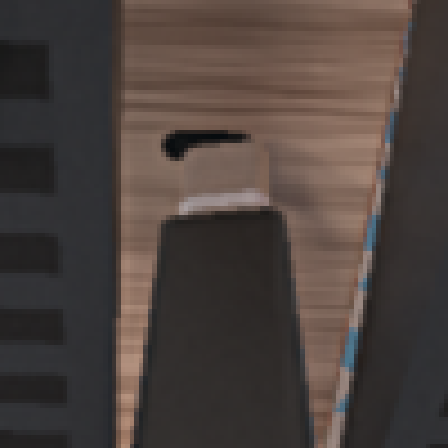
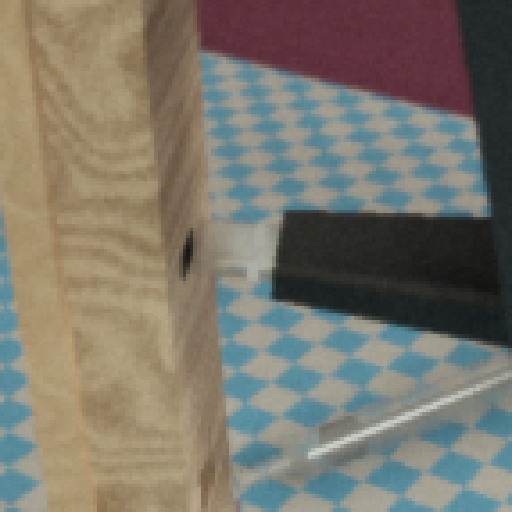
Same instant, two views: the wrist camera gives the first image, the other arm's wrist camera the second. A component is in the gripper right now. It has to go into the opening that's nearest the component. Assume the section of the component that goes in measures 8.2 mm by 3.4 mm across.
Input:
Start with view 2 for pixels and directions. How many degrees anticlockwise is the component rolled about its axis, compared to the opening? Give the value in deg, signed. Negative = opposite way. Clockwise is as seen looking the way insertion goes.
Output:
+12
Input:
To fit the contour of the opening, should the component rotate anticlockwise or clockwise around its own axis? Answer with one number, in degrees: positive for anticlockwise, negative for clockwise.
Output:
-12
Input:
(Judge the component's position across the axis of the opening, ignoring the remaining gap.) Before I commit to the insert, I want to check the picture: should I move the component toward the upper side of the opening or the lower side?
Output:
Move it toward the lower side in the picture.
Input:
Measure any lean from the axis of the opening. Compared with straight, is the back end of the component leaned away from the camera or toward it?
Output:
Away from the camera
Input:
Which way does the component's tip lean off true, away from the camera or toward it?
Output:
Toward
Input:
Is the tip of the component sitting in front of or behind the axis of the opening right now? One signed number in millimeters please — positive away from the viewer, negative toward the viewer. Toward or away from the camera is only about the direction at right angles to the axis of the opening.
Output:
+1.1
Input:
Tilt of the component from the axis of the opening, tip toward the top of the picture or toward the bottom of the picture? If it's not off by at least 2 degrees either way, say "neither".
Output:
Up
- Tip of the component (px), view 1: (225, 155)
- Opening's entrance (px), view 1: (208, 146)
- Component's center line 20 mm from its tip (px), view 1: (224, 333)
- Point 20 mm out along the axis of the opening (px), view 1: (208, 306)
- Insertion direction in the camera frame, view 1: [0.00, -0.85, 0.52]
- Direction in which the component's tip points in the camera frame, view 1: [0.01, -0.91, 0.42]
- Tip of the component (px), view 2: (203, 245)
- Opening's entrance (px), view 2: (187, 255)
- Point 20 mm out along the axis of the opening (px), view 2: (356, 259)
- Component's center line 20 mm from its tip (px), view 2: (370, 265)
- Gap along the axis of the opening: 1.7 mm
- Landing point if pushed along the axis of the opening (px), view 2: (189, 244)
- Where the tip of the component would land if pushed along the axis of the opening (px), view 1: (225, 143)
